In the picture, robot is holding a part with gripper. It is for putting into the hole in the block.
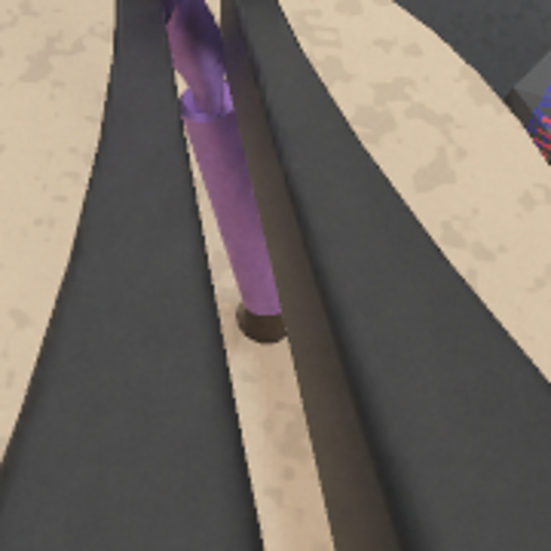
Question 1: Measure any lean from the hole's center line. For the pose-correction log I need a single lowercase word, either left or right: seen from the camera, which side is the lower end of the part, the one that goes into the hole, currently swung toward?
right
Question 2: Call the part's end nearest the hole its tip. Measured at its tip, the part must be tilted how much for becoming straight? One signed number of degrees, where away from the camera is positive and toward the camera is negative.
+4.4°
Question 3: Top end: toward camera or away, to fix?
toward
